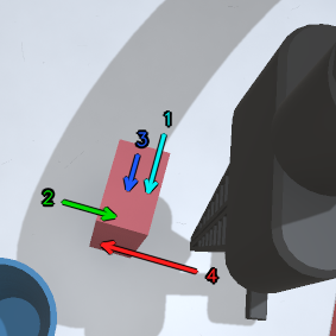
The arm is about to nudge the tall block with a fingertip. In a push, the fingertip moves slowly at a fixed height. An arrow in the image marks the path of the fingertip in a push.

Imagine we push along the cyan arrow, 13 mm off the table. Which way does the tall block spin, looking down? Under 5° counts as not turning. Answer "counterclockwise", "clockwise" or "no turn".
clockwise
